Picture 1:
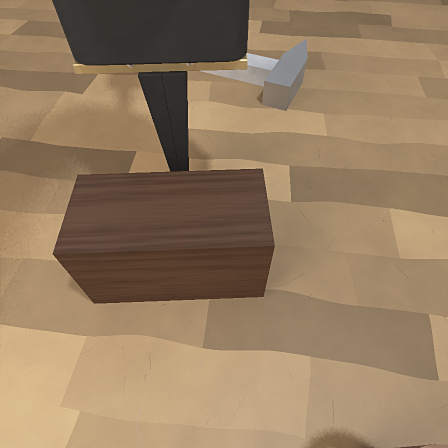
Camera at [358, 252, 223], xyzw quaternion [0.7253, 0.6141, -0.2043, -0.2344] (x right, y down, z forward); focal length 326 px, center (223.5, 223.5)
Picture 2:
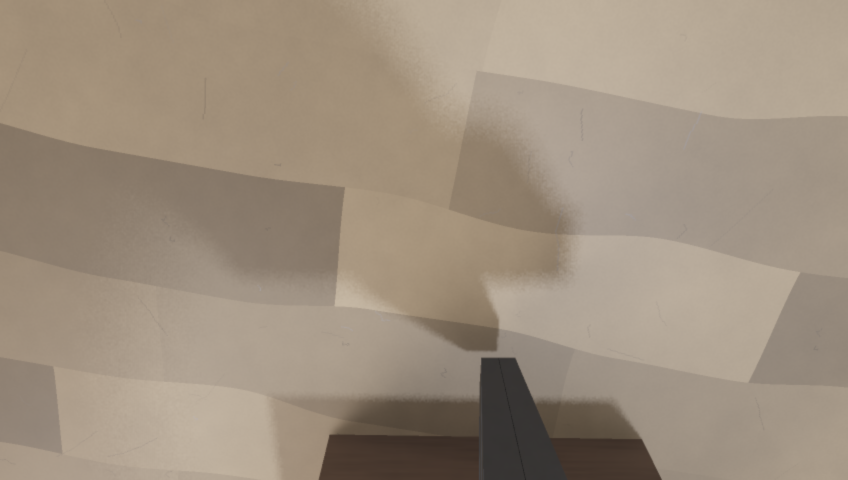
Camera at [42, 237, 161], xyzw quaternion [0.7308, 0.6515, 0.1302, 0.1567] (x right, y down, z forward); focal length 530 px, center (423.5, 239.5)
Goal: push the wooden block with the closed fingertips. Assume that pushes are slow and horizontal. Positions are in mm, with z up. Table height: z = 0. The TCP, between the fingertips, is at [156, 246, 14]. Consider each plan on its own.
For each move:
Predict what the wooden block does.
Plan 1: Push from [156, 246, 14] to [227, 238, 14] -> It slides along with almost no turn.
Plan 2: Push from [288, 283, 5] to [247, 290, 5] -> It slides, and turns counterclockwise by about 20° (seen from above).
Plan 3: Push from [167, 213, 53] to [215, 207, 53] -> It slides, and turns counterclockwise by about 20° (seen from above).
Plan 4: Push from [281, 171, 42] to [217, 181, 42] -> It slides, and turns clockwise by about 25° (seen from above).
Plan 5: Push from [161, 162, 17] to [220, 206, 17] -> It slides, and turns counterclockwise by about 25° (seen from above).
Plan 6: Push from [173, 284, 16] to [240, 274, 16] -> It slides, and turns clockwise by about 35° (seen from above).
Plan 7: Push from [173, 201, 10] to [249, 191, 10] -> It slides, and turns counterclockwise by about 45° (seen from above).
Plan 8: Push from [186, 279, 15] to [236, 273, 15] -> It slides, and turns clockwise by about 30° (seen from above).
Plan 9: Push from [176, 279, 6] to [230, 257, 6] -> It slides, and turns clockwise by about 20° (seen from above).
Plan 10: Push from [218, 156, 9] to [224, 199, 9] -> It slides along with almost no turn.
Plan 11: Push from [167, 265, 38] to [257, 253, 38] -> It slides, and turns clockwise by about 45° (seen from above).
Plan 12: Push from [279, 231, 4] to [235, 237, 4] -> It slides along with almost no turn.
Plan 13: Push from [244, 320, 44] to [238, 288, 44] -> It slides along with almost no turn.
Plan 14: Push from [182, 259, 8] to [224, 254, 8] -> It slides, and turns clockwise by about 15° (seen from above).
